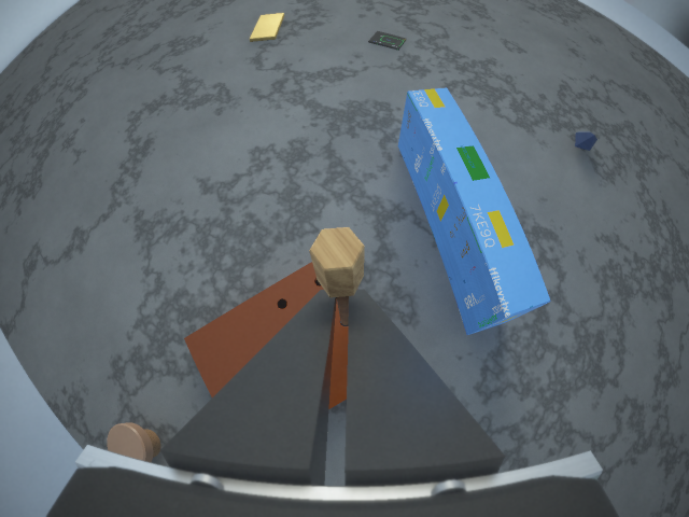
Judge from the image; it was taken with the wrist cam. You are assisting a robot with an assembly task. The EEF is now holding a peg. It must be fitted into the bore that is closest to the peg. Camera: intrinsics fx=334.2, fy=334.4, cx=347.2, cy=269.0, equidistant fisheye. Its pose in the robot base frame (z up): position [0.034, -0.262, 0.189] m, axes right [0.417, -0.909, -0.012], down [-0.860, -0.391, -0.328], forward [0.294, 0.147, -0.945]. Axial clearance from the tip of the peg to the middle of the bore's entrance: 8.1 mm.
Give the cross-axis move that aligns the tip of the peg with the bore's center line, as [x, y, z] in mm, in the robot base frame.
[0.5, 0.5, 0.0]
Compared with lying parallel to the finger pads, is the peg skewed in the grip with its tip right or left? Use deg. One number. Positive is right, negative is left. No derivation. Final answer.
+1.0
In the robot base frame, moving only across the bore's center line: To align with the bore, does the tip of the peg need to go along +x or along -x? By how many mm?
0.5 mm +x
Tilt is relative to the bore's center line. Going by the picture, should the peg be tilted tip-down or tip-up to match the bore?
tip-up
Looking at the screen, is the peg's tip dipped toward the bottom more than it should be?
Yes
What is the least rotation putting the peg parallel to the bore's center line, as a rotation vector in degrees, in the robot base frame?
[4, -6, 0]
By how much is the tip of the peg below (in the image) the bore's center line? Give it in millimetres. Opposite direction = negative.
+0.7
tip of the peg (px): [345, 320]
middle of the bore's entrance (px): [345, 321]
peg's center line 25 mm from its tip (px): [343, 303]
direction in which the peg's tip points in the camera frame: [0.03, 0.44, 0.90]
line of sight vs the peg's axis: 17.3 degrees
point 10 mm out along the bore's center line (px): [345, 318]
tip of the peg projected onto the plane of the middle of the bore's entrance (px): [346, 323]
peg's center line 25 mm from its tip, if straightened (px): [344, 309]
